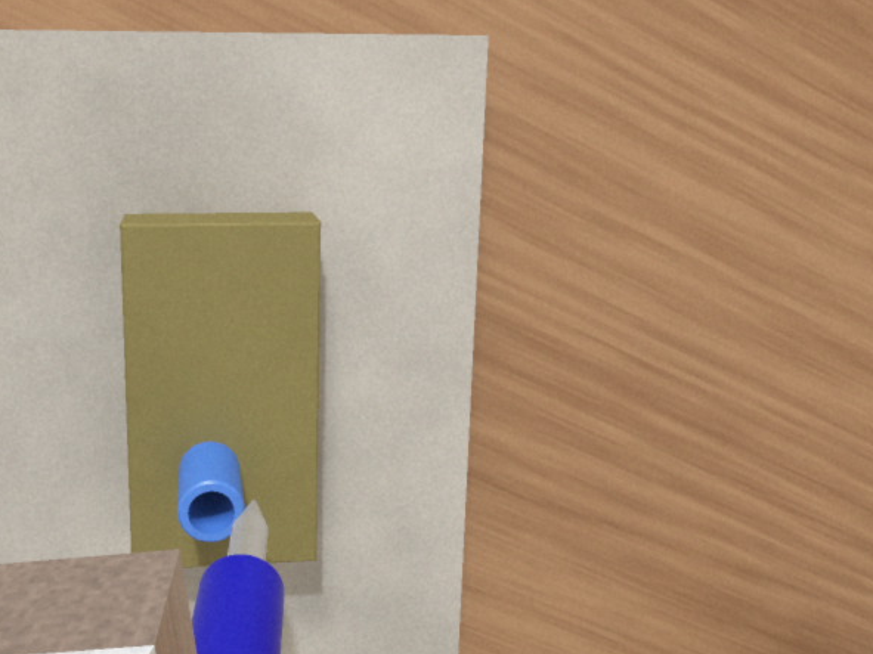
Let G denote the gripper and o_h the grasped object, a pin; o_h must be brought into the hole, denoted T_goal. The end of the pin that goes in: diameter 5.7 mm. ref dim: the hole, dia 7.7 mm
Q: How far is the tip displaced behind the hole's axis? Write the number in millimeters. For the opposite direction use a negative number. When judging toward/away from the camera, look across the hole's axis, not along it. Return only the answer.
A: -1.1
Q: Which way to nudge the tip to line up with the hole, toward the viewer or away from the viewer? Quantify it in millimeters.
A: 1.1 mm away
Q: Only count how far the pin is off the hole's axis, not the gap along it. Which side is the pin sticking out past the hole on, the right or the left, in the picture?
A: right
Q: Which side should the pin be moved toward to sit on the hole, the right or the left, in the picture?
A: left
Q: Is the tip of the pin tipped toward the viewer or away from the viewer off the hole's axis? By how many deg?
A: 3 deg toward
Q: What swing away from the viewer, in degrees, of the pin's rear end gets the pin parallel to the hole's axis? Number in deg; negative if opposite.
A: -3
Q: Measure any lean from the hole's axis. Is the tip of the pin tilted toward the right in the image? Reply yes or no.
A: yes
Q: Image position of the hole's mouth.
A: [211, 512]
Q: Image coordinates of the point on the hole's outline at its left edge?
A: [188, 515]
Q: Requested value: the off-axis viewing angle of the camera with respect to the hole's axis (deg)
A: 27
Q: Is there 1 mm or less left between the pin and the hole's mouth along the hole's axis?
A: yes
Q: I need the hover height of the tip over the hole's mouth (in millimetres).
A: 0.2
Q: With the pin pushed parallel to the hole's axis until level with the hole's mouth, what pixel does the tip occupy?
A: [253, 501]
